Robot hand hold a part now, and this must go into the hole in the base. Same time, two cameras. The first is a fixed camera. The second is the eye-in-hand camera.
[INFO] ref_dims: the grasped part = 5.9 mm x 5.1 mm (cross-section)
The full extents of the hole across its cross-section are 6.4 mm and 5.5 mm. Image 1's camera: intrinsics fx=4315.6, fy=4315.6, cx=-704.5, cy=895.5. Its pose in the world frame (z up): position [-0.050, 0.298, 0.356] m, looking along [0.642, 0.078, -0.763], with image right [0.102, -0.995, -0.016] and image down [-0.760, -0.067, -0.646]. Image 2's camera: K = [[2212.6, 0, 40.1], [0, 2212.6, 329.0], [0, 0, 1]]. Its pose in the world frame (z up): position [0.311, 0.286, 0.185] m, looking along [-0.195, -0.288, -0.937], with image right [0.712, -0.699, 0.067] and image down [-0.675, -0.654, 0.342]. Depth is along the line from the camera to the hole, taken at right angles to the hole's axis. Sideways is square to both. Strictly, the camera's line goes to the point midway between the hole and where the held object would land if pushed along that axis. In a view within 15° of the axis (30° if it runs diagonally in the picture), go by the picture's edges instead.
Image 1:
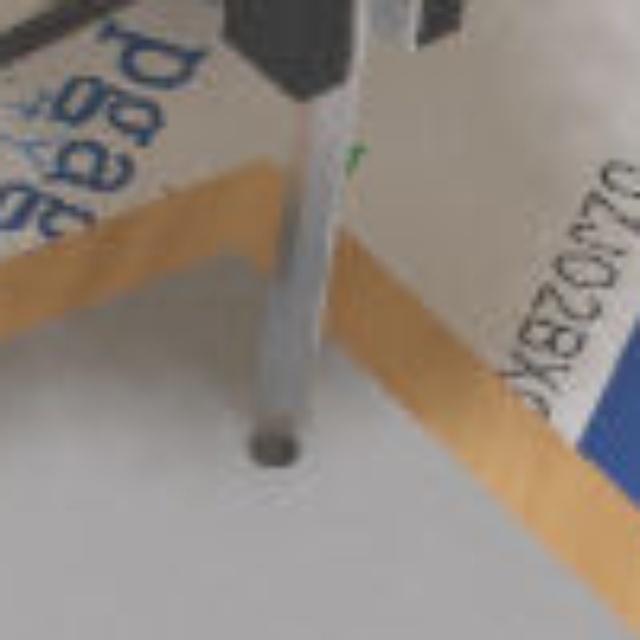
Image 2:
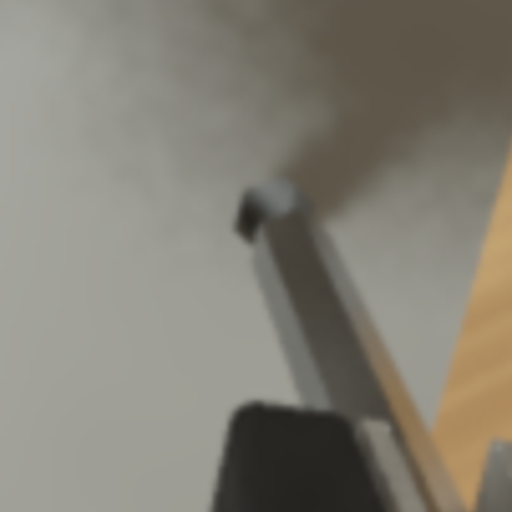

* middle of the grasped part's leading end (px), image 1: [282, 398]
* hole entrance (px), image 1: [273, 448]
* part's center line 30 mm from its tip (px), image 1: [313, 185]
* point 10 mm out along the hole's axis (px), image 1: [288, 380]
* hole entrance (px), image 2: [274, 217]
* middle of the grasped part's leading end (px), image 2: [289, 246]
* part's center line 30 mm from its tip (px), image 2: [352, 393]
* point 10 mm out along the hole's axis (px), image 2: [297, 259]
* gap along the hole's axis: 7 mm
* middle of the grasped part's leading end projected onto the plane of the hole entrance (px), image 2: [272, 216]
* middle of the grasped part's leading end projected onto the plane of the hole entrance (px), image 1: [272, 449]

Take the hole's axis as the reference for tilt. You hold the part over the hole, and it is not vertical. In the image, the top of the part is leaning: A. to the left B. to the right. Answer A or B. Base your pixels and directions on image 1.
A

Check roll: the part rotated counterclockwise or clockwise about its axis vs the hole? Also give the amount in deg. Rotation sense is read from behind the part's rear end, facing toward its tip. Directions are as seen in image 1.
counterclockwise, 2.1°
